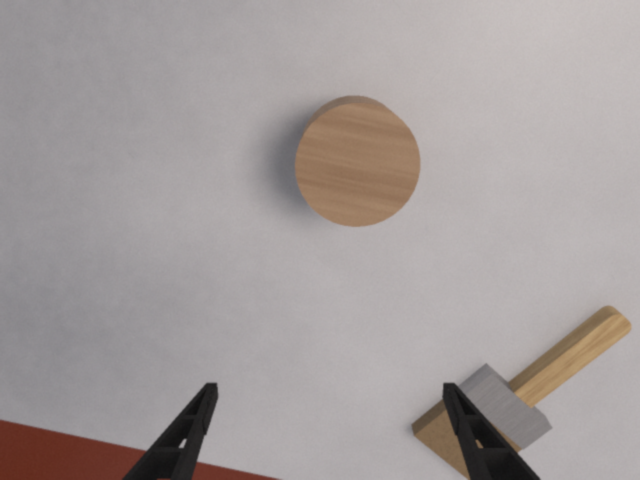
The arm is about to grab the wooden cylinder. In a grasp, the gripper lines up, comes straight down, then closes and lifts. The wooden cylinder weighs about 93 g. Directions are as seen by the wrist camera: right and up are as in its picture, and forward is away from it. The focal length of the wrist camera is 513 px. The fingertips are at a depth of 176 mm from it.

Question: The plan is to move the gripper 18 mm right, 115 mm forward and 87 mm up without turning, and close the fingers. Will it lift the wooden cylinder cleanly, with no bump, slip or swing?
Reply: Yes

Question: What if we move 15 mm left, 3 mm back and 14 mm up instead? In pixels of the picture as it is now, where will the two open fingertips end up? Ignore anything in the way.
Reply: [171, 350] and [399, 349]

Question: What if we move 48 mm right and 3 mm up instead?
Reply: [357, 380] and [582, 380]

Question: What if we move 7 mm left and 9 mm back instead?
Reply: [191, 398] and [428, 398]

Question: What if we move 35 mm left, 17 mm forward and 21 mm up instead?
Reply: [133, 320] and [337, 319]

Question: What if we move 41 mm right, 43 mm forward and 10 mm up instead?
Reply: [334, 336] and [515, 335]

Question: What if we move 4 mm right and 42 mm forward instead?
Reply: [246, 360] and [427, 360]

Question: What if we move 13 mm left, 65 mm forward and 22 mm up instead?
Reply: [218, 303] and [382, 302]
